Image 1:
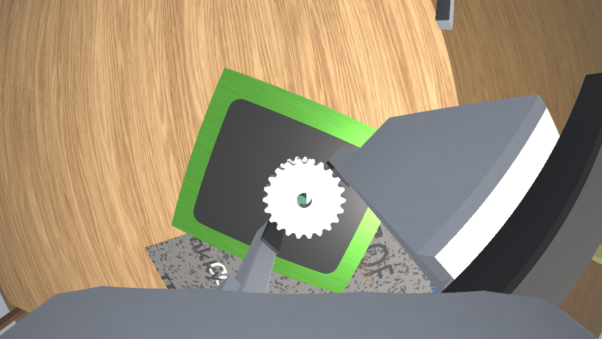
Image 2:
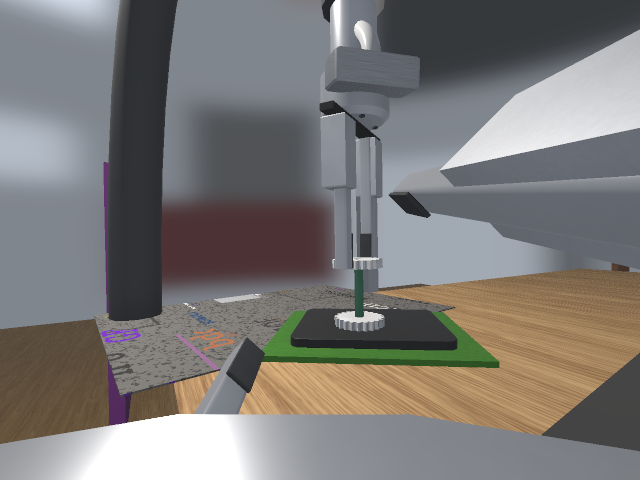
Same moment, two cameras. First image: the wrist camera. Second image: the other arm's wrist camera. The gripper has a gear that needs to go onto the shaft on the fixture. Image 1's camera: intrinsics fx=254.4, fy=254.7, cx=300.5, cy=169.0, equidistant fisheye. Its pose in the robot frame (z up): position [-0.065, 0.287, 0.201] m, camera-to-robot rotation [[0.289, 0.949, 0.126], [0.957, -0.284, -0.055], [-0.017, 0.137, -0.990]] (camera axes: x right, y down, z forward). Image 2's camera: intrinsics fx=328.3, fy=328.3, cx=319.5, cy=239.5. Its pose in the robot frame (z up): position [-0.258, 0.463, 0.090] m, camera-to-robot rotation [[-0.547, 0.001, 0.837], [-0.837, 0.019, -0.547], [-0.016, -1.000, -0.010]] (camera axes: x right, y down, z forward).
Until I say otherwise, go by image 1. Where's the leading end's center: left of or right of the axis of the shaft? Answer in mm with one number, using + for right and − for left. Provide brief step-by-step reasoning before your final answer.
Leading end at (304, 197), shaft at (299, 202)
Gap along the axis ≈ 1.6 mm
Pushed straight on, it lands at (304, 196)
Its miss has a component of 4.7 px right
Scale that way ≈ 1.76 px/mm
Offset = 4.7 / 1.76 = 2.7 mm
Answer: 2.7
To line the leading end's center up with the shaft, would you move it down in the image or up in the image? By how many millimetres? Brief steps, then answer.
Leading end at (304, 197), shaft at (299, 202)
Gap along the axis ≈ 1.6 mm
Pushed straight on, it lands at (304, 196)
Its miss has a component of 5.8 px up in the image
Scale that way ≈ 1.7 px/mm
Offset = 5.8 / 1.7 = 3.4 mm
Answer: 3.4 mm down
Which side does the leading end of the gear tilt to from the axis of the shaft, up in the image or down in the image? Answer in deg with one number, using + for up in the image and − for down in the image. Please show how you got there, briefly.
Leading end at (304, 197)
10 mm back along its center line: (304, 201)
If it were straight, that would be at (304, 201)
The difference has a component of 0.0 px up in the image
At about 1.85 px/mm, that's 0.0 / 1.85 = 0.0 mm
Its back end leans asin(0.0 / 10) = 0° that way
Answer: 0
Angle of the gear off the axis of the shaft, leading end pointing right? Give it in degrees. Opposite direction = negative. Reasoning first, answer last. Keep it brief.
Leading end at (304, 197)
10 mm back along its center line: (304, 201)
If it were straight, that would be at (304, 201)
The difference has a component of 0.0 px left
At about 1.92 px/mm, that's 0.0 / 1.92 = 0.0 mm
Its back end leans asin(0.0 / 10) = 0° that way
Answer: 0
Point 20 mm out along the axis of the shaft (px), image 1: (298, 212)
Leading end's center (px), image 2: (357, 267)
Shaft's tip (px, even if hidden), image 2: (358, 268)
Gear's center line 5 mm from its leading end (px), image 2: (357, 261)
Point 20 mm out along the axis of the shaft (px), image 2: (358, 246)
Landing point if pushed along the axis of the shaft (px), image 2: (357, 269)
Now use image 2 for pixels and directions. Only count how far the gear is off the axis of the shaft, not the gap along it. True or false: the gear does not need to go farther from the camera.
False
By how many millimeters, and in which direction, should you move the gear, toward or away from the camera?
4.2 mm away from the camera
